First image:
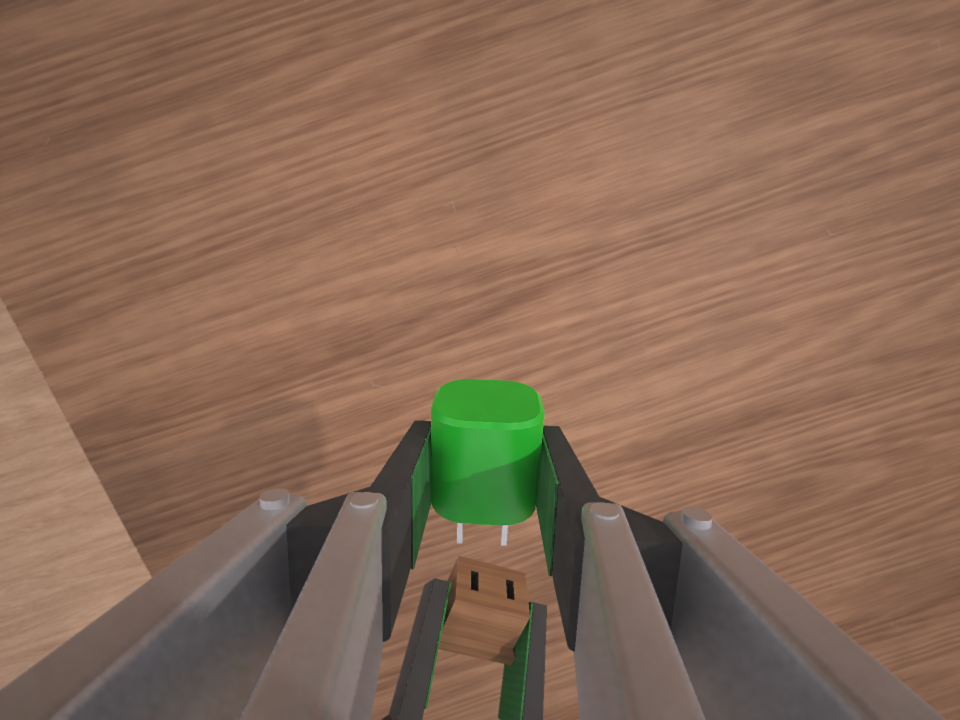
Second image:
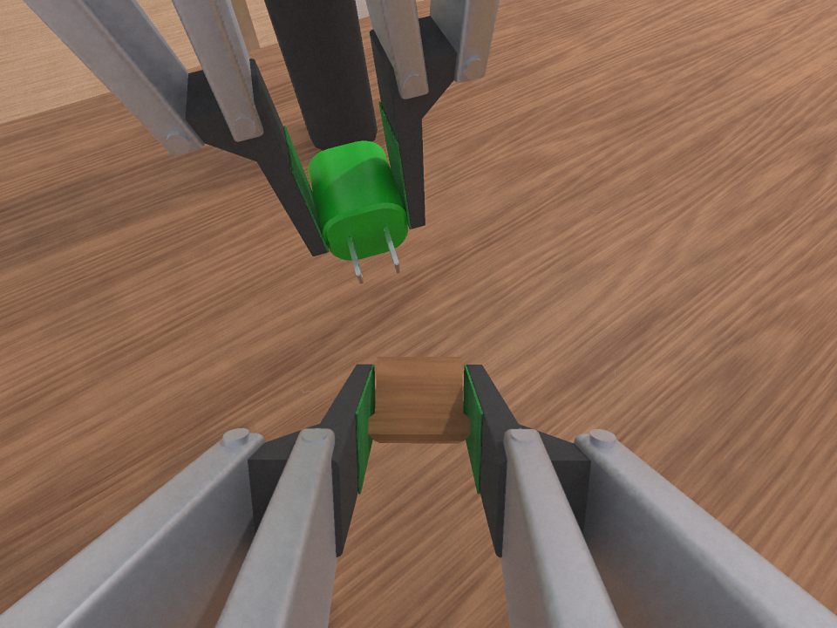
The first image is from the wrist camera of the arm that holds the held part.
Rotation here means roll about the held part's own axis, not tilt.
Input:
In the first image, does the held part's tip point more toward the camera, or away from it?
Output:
Away
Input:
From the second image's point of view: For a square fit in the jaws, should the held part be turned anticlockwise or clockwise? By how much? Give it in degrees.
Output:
0.0°
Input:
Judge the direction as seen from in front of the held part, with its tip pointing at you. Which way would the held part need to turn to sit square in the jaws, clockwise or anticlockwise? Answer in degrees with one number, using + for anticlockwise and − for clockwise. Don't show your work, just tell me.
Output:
0.0
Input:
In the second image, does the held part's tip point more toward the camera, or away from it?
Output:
Toward
